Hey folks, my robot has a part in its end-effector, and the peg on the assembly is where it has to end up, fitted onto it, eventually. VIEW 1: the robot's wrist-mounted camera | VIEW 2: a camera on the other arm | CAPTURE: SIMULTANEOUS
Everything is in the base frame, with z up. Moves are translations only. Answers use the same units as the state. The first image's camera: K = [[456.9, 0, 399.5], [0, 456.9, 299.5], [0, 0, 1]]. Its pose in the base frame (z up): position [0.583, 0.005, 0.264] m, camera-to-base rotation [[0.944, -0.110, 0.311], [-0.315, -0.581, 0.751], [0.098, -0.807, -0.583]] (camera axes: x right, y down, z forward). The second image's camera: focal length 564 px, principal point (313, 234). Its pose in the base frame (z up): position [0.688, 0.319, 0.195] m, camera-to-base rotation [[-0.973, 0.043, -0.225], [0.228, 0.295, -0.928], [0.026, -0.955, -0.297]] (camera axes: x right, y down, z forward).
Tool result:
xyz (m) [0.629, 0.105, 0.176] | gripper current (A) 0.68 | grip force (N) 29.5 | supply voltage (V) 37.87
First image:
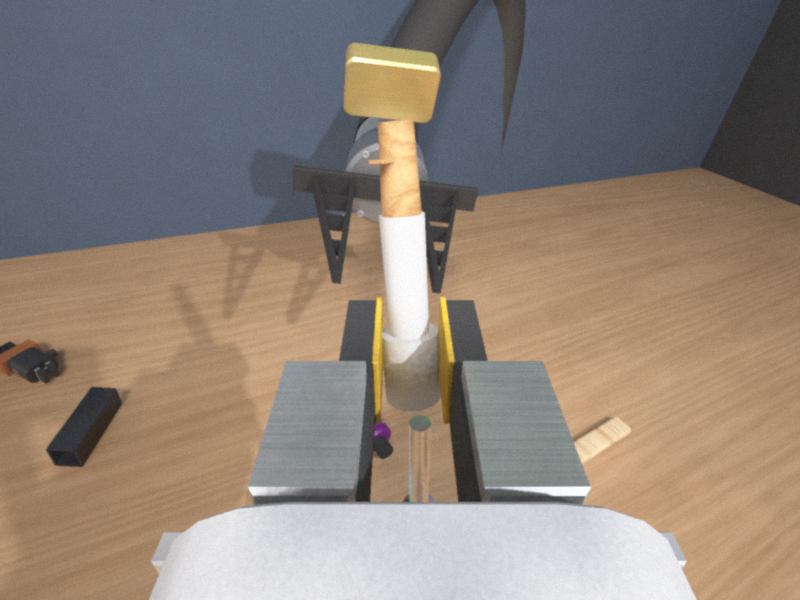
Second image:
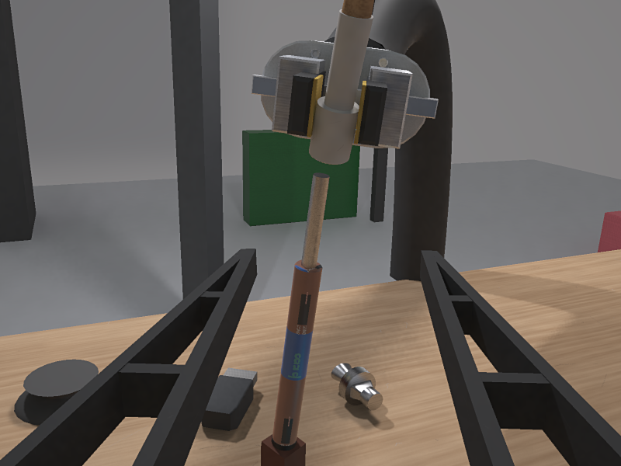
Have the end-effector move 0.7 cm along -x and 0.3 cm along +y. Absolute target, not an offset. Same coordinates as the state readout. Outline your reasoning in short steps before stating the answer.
Now at [0.629, 0.105, 0.176]
Move by [-0.007, 0.003, 0.000]
x: 0.629 - 0.007 = 0.622
y: 0.105 + 0.003 = 0.108
z: 0.176 + 0.000 = 0.176
So: [0.622, 0.108, 0.176]
